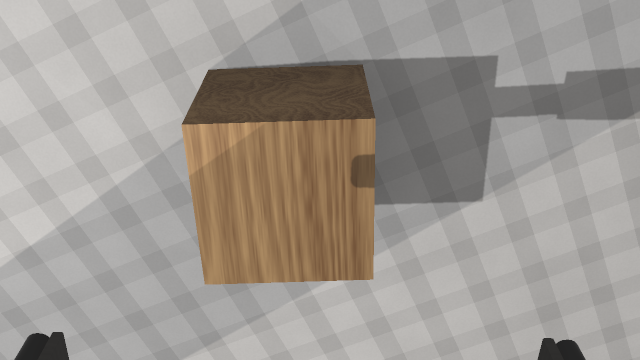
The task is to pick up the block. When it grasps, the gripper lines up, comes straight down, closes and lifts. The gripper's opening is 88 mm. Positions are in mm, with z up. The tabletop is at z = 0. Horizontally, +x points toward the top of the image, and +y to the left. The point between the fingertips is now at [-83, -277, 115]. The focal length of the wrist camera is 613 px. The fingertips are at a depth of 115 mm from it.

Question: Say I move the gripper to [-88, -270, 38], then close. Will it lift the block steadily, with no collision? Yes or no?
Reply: Yes
